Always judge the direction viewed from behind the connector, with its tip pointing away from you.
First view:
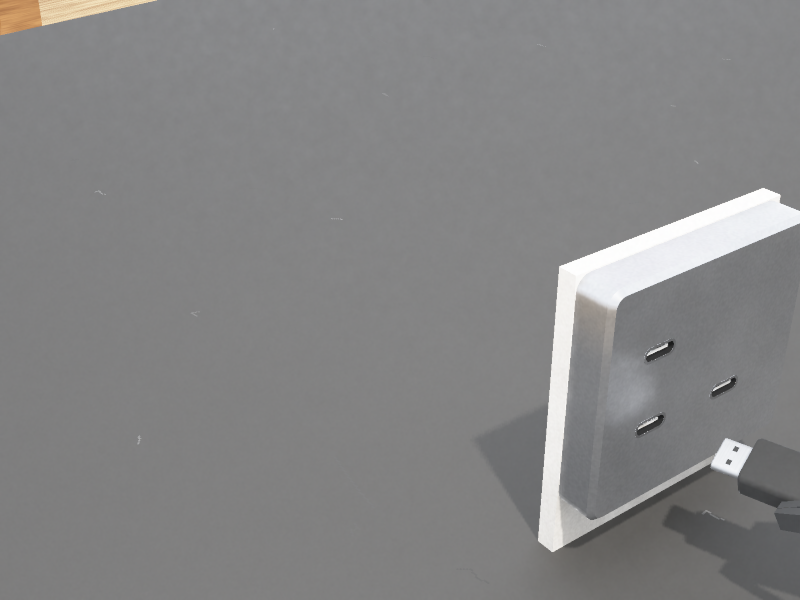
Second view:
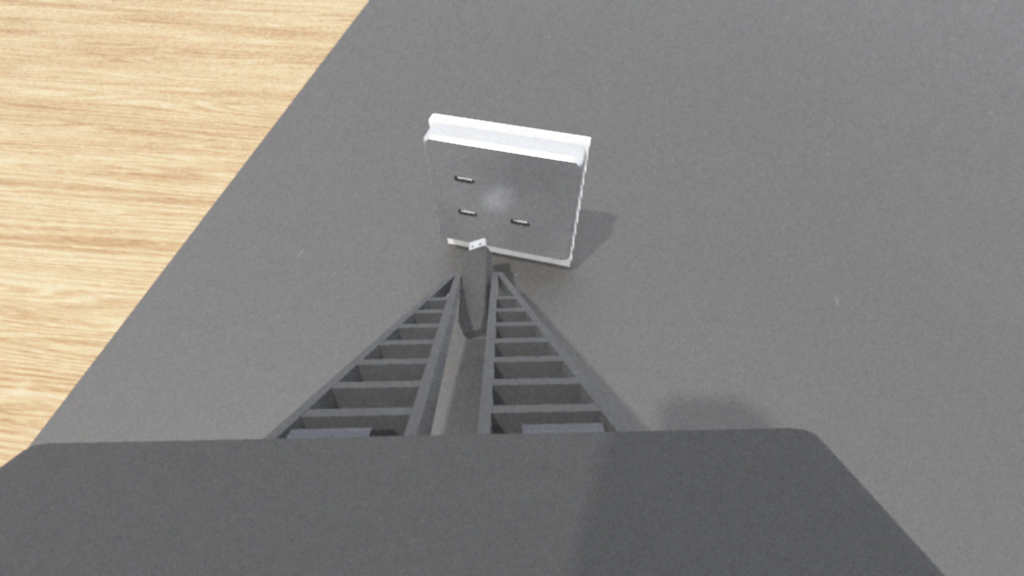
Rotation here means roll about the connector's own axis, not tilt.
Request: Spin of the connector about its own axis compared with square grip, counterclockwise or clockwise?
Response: counterclockwise
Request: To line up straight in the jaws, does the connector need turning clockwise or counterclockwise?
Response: clockwise
